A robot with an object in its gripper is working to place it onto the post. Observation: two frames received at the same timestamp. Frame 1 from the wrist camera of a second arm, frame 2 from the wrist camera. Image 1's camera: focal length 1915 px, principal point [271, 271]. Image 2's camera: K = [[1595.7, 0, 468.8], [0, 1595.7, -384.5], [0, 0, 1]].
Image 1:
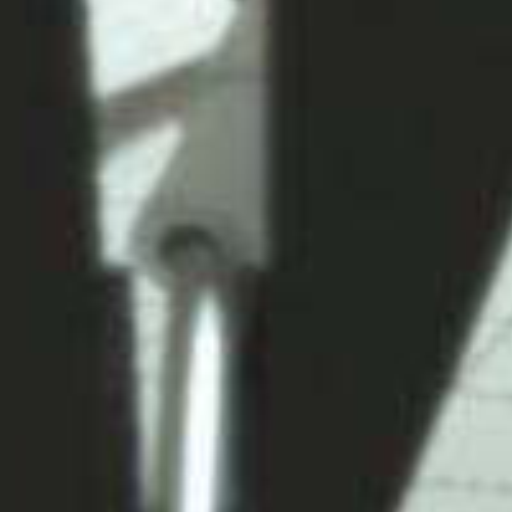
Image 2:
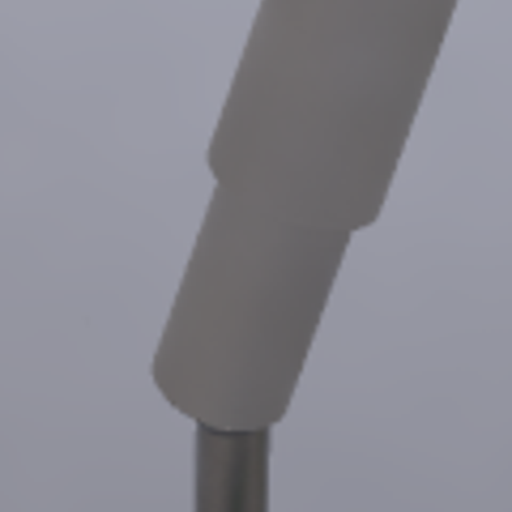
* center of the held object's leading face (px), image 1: [192, 254]
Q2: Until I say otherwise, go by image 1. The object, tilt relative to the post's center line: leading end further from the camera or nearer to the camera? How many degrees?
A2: 8° further
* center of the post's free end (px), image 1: [206, 273]
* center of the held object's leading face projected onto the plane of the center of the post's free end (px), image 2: [218, 418]
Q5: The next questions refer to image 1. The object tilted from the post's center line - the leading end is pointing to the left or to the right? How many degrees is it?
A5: 16° left
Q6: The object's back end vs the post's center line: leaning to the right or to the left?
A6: right
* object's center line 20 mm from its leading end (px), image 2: [302, 157]
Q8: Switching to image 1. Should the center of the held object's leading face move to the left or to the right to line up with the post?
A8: right
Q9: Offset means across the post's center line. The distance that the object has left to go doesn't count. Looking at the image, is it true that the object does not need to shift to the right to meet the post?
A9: No
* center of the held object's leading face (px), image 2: [219, 386]
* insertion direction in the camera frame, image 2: [-0.04, 1.00, 0.09]
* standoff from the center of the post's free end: 3 mm
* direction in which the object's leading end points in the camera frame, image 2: [-0.34, 0.94, 0.08]
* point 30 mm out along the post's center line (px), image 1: [216, 108]
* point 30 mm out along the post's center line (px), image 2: [243, 50]
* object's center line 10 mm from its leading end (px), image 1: [228, 186]
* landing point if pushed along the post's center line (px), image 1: [191, 272]
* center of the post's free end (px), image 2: [233, 414]
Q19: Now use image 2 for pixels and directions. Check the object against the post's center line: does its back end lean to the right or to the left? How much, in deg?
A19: 17° right
